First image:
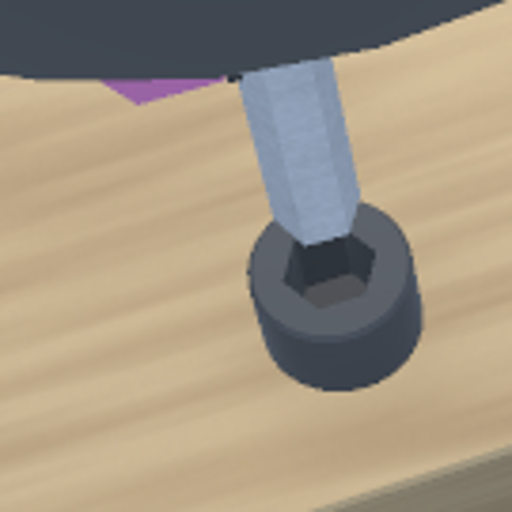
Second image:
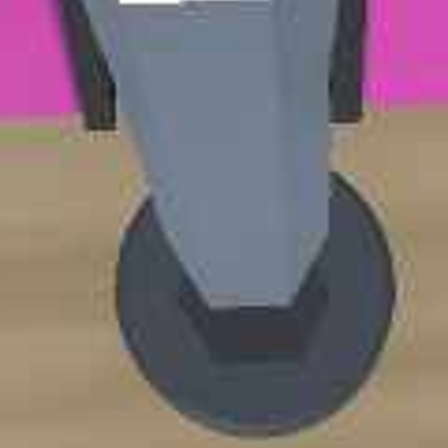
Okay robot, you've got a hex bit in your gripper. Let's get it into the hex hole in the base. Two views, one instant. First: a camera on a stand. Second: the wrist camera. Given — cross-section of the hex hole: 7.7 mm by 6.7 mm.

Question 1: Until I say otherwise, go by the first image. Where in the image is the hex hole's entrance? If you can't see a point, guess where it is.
(329, 266)

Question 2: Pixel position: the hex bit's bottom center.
(317, 209)

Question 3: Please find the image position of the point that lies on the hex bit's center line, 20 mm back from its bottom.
(287, 83)

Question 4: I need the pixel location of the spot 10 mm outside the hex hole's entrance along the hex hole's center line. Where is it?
(314, 205)

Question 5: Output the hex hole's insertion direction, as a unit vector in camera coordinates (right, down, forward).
[0.00, 0.42, 0.91]

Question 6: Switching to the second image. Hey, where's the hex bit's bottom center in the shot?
(247, 236)

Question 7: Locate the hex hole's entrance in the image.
(254, 289)

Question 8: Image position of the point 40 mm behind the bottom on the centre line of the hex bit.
(216, 33)

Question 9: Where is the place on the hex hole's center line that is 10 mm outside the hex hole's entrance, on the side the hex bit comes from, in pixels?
(250, 270)

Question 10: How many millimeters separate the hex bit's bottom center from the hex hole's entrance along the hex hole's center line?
11.6 mm

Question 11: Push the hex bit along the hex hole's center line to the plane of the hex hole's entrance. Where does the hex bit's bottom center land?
(252, 261)

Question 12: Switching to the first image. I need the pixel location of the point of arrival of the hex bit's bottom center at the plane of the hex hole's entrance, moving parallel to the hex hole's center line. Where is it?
(334, 280)

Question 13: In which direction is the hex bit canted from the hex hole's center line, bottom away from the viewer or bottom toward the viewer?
Away

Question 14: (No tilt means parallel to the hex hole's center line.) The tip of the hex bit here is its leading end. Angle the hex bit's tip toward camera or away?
toward

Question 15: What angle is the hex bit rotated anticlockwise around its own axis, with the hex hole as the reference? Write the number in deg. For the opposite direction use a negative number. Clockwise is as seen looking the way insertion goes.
-2

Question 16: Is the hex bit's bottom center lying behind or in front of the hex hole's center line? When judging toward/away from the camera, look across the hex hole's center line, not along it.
In front

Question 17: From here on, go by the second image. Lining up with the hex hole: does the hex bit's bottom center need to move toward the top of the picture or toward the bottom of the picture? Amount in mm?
Down, 1.3 mm

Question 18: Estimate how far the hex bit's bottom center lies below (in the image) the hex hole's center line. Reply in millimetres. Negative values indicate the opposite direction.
-1.3
